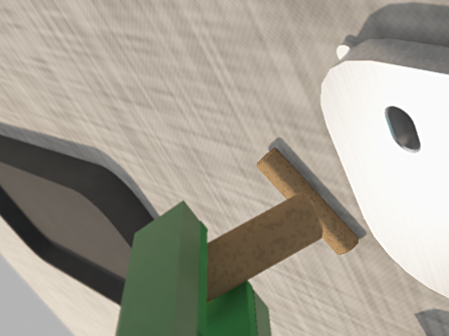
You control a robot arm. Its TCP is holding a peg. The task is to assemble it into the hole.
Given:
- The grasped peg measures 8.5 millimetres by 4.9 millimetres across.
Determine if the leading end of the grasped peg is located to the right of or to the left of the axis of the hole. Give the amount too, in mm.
1.0 mm left
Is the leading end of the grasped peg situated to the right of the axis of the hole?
no
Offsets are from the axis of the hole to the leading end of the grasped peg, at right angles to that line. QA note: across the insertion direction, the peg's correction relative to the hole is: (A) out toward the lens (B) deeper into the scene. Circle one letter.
A
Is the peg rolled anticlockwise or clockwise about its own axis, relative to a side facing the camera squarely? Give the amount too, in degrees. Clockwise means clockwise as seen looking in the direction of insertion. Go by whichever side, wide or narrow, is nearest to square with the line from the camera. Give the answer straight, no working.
18° clockwise
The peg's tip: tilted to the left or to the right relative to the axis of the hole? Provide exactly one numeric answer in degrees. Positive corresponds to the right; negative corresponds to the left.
16
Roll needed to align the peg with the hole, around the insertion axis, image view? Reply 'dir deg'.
cw 18
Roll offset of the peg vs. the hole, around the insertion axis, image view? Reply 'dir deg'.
ccw 18
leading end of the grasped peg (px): (312, 214)
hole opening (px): (402, 129)
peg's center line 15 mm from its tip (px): (235, 257)
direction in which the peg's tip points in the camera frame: [0.85, -0.49, 0.20]
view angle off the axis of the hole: 59°
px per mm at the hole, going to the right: 6.0
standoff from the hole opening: 21.0 mm
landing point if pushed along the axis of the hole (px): (394, 129)
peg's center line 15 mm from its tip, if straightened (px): (251, 278)
